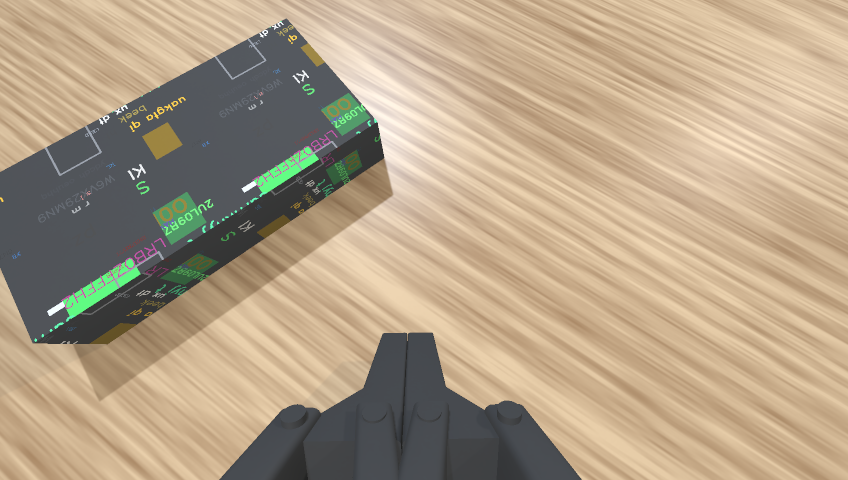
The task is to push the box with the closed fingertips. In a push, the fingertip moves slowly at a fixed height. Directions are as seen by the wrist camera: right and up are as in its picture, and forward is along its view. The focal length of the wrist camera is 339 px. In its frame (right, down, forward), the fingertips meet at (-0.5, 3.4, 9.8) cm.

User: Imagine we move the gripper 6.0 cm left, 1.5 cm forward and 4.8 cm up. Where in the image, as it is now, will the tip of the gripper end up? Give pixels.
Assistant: (229, 197)

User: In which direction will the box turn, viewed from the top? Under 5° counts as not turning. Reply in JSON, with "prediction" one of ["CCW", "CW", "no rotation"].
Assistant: {"prediction": "no rotation"}

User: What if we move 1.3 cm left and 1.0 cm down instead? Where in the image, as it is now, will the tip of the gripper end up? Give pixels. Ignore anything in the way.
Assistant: (364, 390)
